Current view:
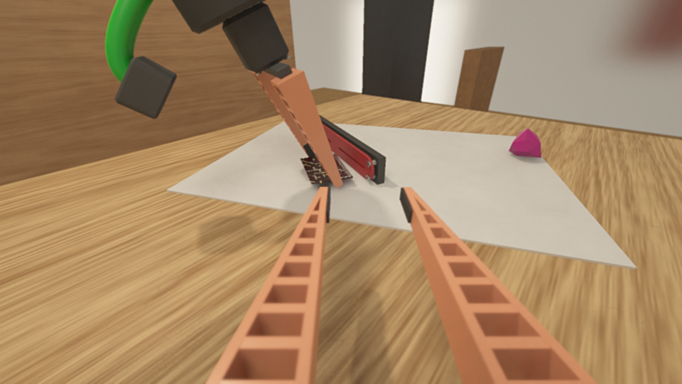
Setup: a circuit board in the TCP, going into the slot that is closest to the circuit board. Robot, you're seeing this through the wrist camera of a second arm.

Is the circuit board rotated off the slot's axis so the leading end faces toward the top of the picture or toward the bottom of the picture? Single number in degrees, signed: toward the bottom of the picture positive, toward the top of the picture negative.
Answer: +4
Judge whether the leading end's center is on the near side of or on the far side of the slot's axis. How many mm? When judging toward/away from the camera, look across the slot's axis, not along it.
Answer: Hard to tell from this view: somewhere between 7 mm to the near side and 5 mm to the far side. I'd look again from closer, or from another side.
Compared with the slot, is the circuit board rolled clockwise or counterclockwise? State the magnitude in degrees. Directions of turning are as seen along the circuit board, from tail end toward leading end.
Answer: 1° counterclockwise
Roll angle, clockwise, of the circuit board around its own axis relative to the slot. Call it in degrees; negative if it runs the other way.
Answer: -1
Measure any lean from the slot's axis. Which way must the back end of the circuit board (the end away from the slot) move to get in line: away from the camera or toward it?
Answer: Toward it
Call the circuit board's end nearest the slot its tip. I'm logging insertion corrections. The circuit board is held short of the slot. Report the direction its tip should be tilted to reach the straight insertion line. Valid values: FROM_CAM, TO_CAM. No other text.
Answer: FROM_CAM
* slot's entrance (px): (350, 157)
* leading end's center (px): (343, 164)
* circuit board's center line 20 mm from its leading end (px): (325, 167)
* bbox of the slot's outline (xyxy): [338, 147, 364, 169]
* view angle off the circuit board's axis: 75°
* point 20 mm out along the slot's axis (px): (333, 160)
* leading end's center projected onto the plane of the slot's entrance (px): (353, 162)
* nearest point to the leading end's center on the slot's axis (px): (341, 159)
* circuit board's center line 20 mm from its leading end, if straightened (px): (326, 168)
